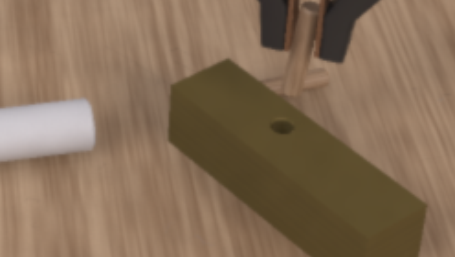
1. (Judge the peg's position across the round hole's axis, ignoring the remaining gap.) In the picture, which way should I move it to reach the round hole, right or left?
left

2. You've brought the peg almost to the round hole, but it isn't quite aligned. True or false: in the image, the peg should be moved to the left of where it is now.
True

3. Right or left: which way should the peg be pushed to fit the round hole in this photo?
It should be pushed to the left.

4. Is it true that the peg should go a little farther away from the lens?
No

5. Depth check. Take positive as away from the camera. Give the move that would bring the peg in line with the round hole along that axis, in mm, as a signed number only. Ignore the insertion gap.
-6.9

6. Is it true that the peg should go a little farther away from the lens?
No

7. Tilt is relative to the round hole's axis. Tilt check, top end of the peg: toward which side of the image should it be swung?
Left

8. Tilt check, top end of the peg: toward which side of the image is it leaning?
Right
